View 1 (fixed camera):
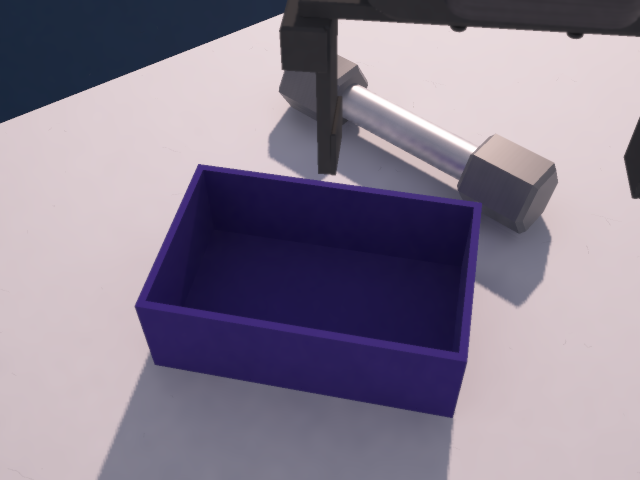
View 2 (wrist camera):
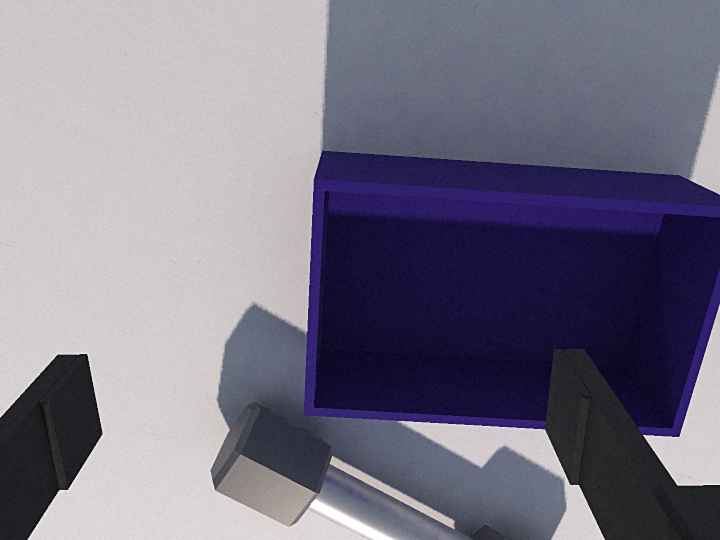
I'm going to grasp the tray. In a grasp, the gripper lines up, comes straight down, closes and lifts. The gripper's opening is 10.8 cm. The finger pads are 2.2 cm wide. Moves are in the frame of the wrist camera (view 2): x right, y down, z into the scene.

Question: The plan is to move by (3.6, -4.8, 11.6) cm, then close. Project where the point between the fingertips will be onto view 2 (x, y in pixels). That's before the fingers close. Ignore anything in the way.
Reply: (424, 224)

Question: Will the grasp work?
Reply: Yes.

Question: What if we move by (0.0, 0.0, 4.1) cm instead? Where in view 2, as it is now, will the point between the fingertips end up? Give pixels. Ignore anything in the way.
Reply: (330, 365)

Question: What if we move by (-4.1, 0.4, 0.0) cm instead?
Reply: (150, 408)

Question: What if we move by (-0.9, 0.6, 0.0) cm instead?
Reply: (282, 415)

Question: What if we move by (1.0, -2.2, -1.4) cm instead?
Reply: (366, 301)

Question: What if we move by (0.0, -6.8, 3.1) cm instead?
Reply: (328, 134)

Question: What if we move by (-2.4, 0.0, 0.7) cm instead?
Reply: (228, 386)

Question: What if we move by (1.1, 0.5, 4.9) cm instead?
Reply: (367, 378)

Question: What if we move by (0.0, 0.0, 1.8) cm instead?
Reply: (326, 378)
